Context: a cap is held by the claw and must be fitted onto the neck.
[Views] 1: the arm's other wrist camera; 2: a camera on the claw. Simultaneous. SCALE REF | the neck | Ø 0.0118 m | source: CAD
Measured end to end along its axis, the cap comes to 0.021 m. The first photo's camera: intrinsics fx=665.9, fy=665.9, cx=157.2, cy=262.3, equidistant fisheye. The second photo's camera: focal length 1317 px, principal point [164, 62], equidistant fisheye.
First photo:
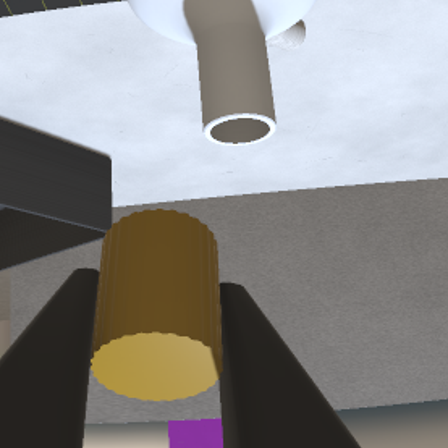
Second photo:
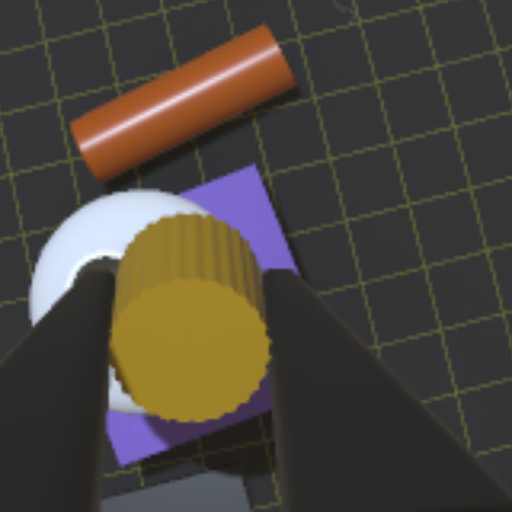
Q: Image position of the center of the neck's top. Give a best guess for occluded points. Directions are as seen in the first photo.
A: [240, 131]

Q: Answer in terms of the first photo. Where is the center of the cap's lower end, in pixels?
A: [159, 249]

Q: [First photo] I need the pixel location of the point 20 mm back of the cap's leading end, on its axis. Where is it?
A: [156, 365]

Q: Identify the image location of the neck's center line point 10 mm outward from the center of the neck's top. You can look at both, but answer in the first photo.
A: [245, 189]

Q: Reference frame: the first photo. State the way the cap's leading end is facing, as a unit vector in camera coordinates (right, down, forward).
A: [0.02, -0.76, 0.65]

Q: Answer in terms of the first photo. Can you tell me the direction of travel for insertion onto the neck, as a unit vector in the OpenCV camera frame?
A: [-0.04, -0.97, 0.24]

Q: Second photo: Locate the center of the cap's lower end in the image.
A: [188, 279]

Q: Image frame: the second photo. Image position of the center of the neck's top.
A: [106, 291]

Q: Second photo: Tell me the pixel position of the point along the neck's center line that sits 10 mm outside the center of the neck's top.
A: [91, 287]

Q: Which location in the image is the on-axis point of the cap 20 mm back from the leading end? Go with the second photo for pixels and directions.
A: [189, 349]

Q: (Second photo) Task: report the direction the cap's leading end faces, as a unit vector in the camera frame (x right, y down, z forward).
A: [0.01, -0.22, 0.98]

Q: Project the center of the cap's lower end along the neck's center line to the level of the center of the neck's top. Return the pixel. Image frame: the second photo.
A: [206, 288]

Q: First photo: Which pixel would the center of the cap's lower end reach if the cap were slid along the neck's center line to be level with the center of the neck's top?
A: [154, 130]

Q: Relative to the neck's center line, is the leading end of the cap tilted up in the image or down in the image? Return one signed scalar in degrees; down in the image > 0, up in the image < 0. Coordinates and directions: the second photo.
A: -26

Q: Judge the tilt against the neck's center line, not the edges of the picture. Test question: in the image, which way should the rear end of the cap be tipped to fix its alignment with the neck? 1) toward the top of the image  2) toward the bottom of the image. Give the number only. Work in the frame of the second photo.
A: 1

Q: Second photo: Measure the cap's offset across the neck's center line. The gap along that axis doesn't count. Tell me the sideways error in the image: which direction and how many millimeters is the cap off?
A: Right, 13.7 mm

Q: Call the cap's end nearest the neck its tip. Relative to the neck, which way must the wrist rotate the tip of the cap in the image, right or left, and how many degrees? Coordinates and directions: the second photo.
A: Right, 6 degrees

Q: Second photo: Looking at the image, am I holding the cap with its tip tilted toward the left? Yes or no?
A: Yes

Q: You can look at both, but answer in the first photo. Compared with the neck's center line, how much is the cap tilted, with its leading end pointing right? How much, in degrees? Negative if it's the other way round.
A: +1
